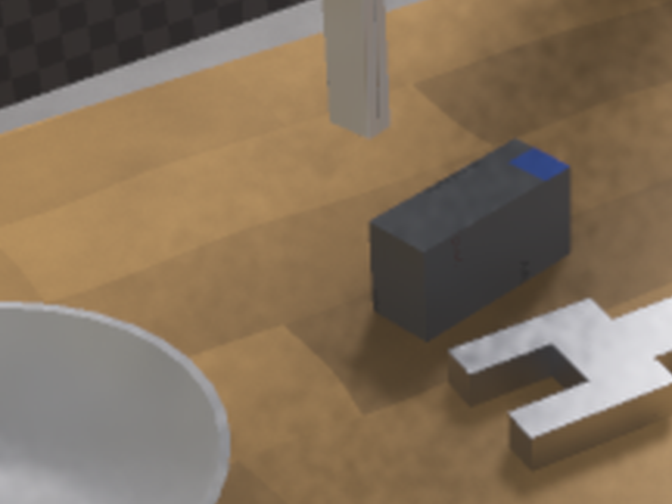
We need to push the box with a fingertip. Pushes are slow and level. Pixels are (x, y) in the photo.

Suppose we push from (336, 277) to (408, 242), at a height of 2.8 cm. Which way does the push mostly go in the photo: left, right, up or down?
right

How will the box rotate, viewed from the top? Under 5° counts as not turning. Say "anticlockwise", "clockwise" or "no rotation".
no rotation
